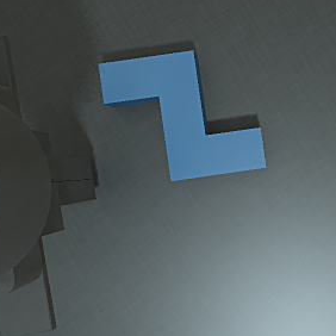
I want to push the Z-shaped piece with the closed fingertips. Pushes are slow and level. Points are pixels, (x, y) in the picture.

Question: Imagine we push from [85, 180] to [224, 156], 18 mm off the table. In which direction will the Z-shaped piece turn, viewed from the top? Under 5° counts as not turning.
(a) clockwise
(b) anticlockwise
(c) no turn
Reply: b

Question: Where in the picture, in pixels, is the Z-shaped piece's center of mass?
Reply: [184, 117]

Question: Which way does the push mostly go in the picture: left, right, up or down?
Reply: right
